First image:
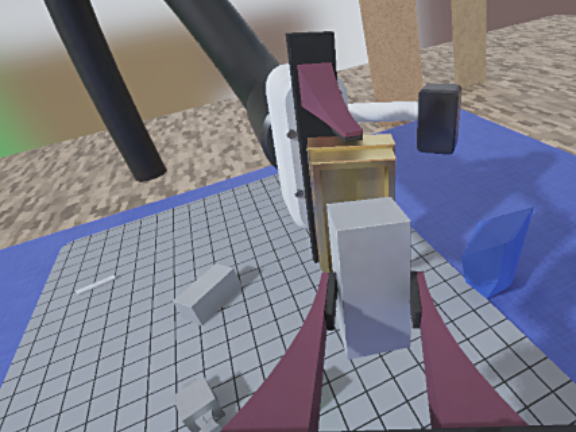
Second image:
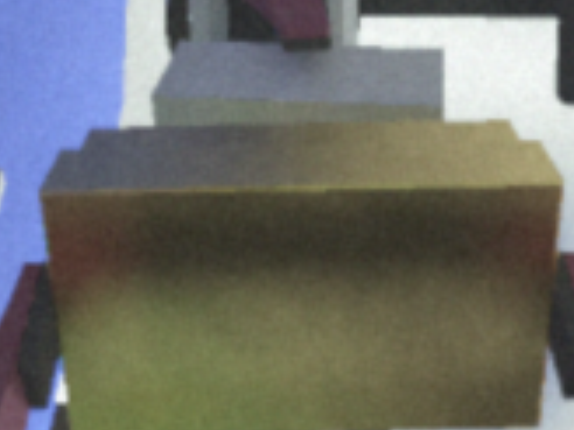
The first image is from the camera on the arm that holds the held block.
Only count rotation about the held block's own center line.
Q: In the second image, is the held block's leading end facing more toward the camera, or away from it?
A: toward

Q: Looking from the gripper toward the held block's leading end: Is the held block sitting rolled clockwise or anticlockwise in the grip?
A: anticlockwise

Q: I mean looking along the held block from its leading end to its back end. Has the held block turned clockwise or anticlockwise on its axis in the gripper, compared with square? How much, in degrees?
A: 2 degrees clockwise
